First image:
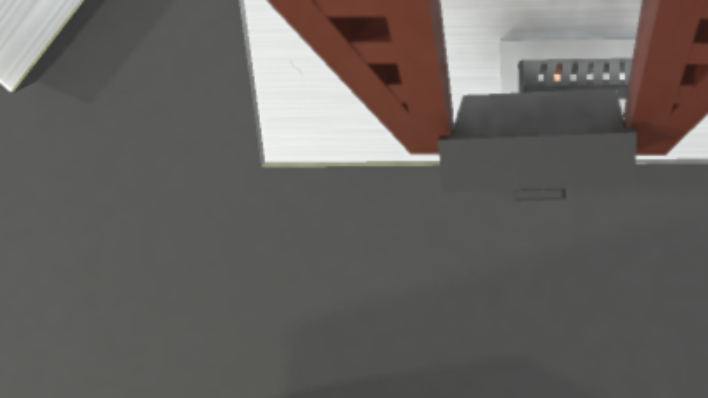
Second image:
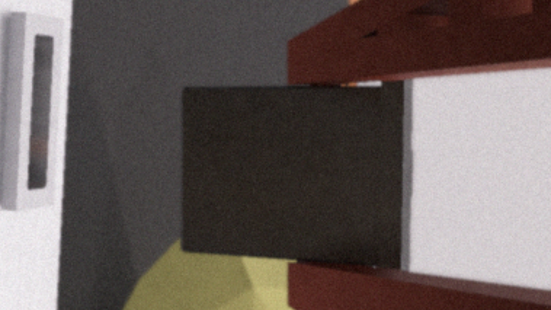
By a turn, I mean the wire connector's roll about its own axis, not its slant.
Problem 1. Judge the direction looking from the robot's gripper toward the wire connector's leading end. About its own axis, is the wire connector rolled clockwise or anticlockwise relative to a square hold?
anticlockwise
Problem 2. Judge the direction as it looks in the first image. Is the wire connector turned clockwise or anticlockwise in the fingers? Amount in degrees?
anticlockwise, 3°
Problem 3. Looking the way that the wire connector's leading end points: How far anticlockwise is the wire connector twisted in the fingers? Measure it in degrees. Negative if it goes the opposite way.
3
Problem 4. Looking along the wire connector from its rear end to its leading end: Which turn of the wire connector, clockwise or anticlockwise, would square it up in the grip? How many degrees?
clockwise, 3°
